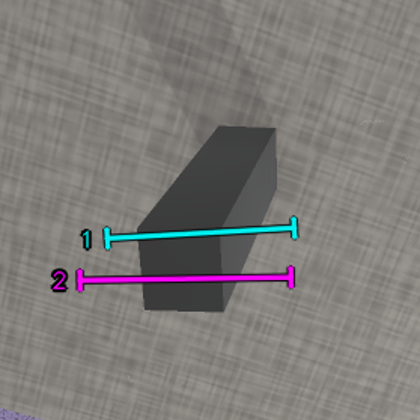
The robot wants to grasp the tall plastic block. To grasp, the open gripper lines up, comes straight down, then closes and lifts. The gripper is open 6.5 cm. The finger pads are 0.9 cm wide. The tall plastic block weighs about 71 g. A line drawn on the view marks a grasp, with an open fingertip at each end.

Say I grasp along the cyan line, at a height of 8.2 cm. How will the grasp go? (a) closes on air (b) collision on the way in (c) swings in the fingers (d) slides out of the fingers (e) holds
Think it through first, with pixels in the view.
Open fingertips: [107, 238] and [294, 227]
Way in: clear.
The fingers overlap it by 2.8 cm from their tips.
Width at the pads: 2.5 cm
Once gripped, the pads press on it head-on.
Weight: about 71 g
Center of mass: [220, 204], 0.1 cm horizontally from the middle of where it's gripped
The pads can hold that.
Answer: e
